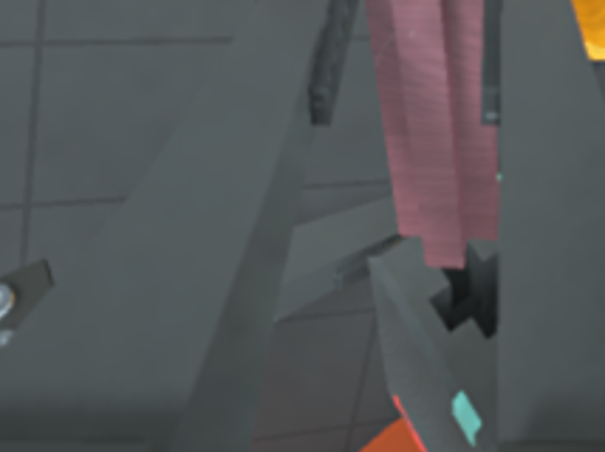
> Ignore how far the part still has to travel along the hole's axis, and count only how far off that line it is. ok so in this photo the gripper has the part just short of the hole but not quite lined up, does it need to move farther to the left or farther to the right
farther to the right

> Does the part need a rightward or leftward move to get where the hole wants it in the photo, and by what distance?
Rightward, 3.7 mm

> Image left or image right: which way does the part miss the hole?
Image left

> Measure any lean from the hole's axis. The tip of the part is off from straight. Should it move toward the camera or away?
away

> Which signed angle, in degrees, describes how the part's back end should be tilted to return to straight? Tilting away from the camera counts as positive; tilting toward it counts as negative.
-2°

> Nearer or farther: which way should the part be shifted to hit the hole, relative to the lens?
Farther

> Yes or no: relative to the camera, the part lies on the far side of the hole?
No
